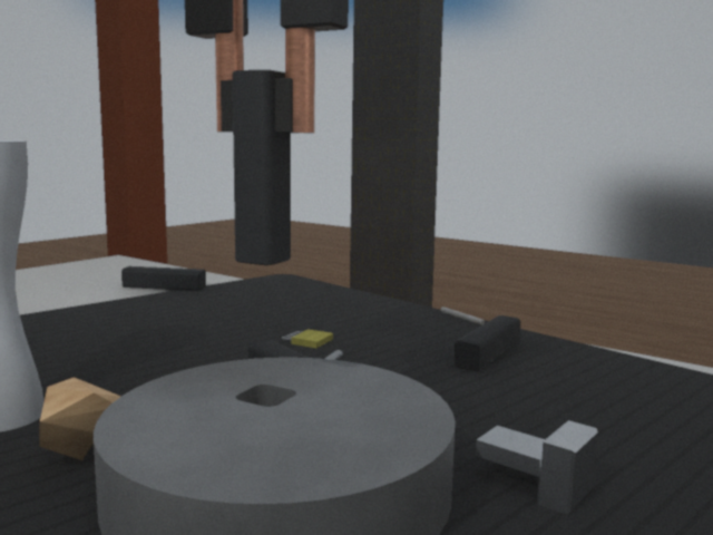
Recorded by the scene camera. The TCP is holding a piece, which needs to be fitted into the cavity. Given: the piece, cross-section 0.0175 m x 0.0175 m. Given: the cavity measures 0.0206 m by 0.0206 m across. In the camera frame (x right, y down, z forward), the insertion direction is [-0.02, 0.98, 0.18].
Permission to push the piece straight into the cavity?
Yes. It's lined up and straight, so push it straight in.
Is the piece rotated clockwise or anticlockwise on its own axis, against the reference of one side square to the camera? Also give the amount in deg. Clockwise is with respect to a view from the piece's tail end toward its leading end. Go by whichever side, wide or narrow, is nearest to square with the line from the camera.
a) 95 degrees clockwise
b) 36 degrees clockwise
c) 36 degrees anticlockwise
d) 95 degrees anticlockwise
b
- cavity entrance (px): [266, 395]
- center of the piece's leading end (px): [263, 260]
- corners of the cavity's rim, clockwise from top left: [230, 398], [260, 382], [301, 391], [272, 408]
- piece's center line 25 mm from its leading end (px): [262, 197]
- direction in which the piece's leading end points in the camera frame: [-0.02, 0.98, 0.18]
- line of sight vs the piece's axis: 80 degrees
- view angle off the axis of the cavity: 69 degrees
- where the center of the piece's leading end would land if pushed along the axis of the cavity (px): [264, 395]
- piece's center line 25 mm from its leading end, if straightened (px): [262, 197]
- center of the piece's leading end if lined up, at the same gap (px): [265, 260]
